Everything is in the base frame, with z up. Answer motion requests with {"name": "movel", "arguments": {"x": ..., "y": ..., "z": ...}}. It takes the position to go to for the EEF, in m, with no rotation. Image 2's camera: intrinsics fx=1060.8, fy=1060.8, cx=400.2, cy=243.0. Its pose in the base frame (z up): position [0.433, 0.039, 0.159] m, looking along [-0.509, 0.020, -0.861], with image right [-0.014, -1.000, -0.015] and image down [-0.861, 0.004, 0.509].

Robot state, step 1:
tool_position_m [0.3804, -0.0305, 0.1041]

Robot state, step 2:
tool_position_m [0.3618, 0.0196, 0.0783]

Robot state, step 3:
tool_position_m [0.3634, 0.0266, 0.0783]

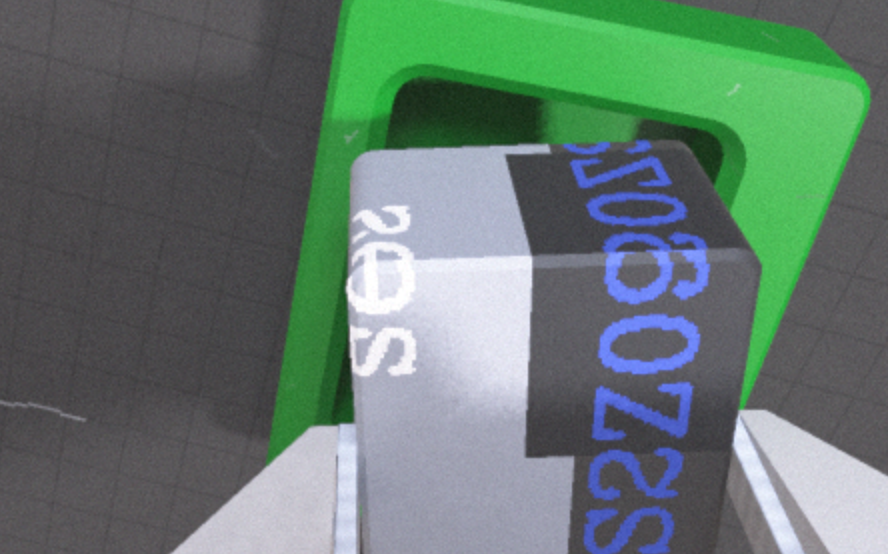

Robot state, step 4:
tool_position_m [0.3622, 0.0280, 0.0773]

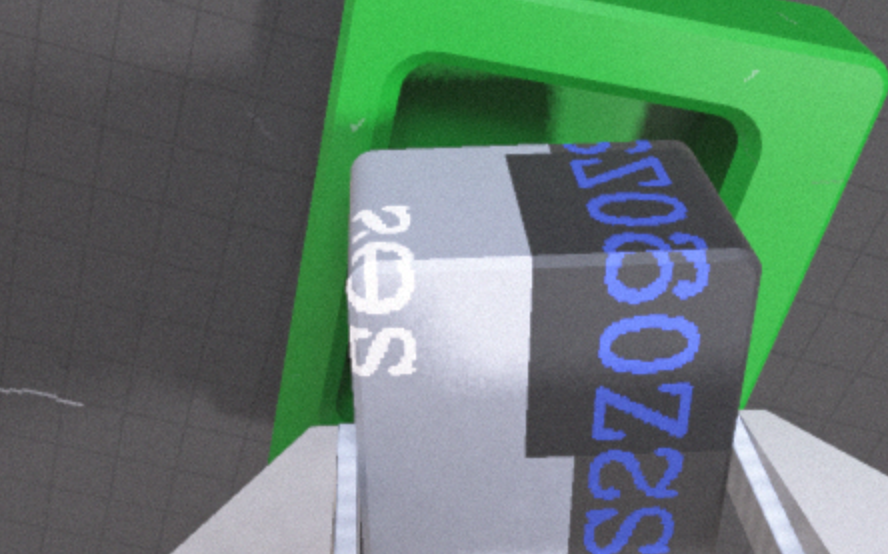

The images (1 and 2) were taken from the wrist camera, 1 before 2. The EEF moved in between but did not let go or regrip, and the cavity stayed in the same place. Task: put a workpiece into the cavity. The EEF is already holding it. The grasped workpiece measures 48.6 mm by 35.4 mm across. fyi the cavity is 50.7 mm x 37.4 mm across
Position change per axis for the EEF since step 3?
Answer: [-0.0012, 0.0014, -0.0010]
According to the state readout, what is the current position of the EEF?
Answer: [0.3622, 0.0280, 0.0773]
